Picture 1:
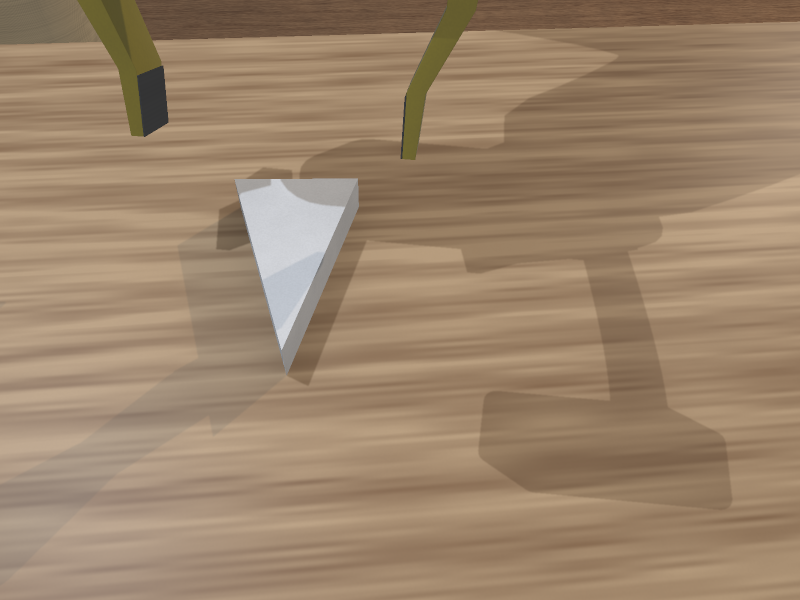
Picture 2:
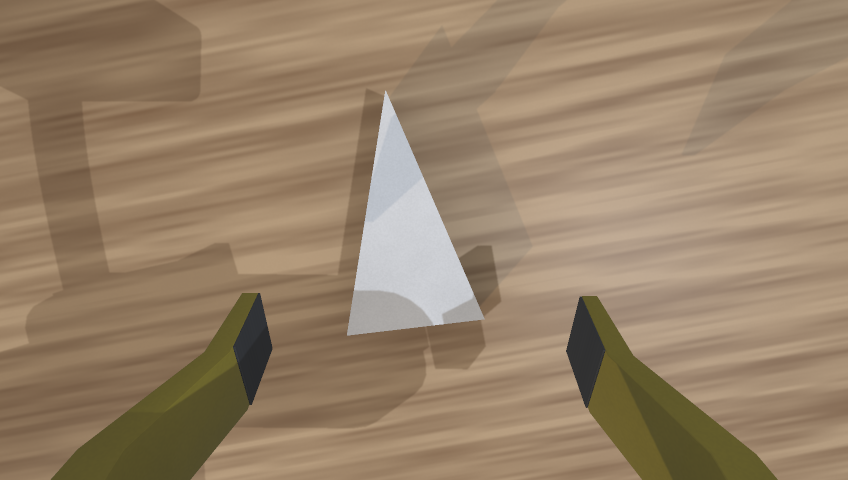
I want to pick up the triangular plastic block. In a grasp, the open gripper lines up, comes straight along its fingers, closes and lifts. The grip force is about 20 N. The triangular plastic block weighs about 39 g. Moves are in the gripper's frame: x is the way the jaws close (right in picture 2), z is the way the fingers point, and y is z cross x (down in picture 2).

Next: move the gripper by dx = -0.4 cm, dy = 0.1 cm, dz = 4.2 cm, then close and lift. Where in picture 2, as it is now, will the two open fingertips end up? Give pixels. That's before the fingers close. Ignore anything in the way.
[288, 251] and [535, 253]

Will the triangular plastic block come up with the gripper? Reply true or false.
true
